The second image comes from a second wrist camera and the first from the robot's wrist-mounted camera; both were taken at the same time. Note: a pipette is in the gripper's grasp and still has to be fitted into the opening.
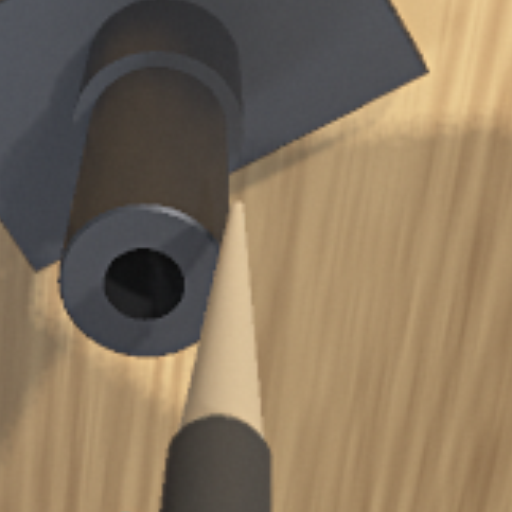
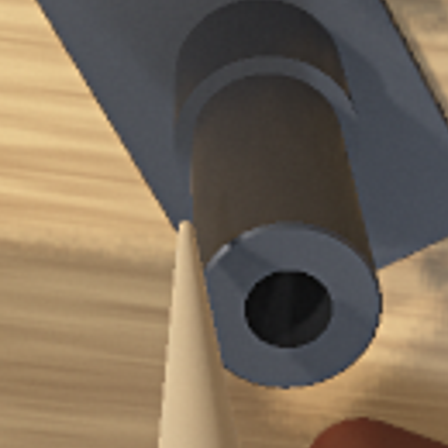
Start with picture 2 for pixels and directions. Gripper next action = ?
Tilt the pipette's back end 3.2 degrees towards the camera, pivoting on its tip. Move the pipette 8.5 mm right and 9.8 mm away from the camera. Then guide it straight in.
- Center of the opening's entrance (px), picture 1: (144, 284)
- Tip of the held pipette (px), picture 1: (236, 207)
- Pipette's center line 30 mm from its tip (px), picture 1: (222, 418)
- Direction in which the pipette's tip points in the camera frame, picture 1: [0.08, -0.31, 0.95]
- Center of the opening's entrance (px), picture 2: (288, 309)
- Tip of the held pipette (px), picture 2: (186, 227)
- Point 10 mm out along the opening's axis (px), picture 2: (297, 374)
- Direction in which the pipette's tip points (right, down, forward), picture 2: [-0.04, -0.34, 0.94]
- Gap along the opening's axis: 1.7 mm
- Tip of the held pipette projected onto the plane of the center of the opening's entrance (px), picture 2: (185, 217)
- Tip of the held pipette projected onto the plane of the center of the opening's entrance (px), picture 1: (236, 198)

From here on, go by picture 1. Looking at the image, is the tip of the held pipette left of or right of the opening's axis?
Right

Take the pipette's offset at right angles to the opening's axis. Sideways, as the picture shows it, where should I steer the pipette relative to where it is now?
Further left

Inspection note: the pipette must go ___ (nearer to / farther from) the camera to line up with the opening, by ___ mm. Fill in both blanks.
Farther from, 9.7 mm
